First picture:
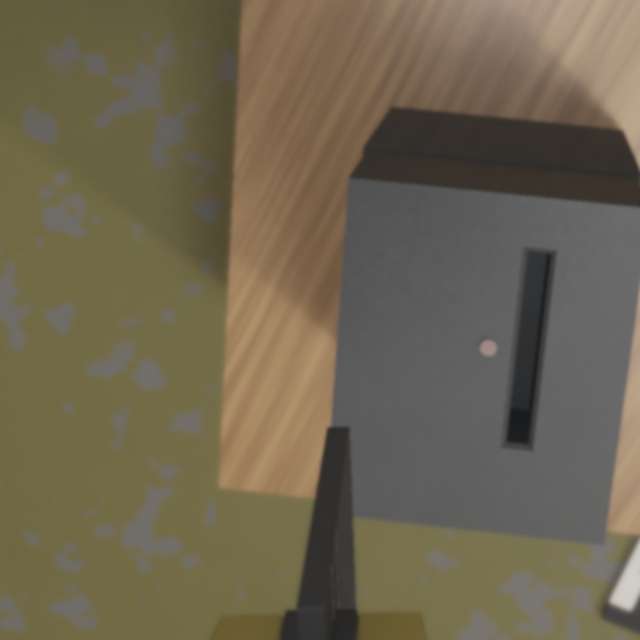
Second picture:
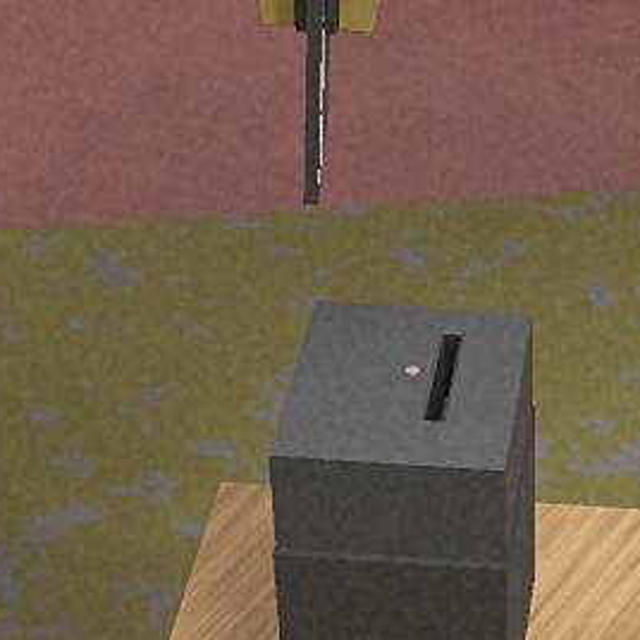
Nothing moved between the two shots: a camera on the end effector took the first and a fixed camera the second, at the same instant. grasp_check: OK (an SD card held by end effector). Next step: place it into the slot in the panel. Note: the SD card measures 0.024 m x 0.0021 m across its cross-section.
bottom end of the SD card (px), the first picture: (343,542)
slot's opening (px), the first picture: (528,351)
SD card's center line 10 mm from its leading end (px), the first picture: (336,597)
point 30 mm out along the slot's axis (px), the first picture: (527,445)
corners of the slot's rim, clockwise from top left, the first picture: (527,251), (551,254), (528,446), (505,444)
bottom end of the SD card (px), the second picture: (315,161)
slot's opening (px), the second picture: (442,374)
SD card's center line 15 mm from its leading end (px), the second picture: (317,67)
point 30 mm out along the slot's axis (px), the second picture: (438,206)
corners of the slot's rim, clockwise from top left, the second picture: (443,330), (461,332), (442,419), (423,418)
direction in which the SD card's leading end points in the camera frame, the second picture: [-0.10, 0.72, 0.68]
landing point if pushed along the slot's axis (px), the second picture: (330,394)
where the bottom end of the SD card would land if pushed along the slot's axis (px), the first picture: (386,394)
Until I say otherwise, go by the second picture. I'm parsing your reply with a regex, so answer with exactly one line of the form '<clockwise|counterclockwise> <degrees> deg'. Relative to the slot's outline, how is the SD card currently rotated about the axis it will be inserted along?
counterclockwise 6 deg
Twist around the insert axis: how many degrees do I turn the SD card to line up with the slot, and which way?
6°, clockwise
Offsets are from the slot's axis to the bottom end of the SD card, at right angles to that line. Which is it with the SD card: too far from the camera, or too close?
Too close to the camera, 4.7 mm.
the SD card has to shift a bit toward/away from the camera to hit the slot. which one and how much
away, 4.7 mm
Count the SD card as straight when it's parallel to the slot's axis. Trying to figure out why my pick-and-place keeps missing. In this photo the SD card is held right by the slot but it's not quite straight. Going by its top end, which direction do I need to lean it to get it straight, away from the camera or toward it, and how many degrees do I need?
Away from the camera, 2°
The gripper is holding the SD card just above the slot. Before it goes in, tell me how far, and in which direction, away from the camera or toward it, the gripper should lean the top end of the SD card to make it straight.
2 degrees, away from the camera
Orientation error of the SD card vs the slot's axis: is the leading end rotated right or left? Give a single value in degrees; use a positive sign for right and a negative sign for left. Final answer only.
-4
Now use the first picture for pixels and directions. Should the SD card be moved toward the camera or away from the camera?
toward the camera
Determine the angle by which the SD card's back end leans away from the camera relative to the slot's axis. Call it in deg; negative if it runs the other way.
+1
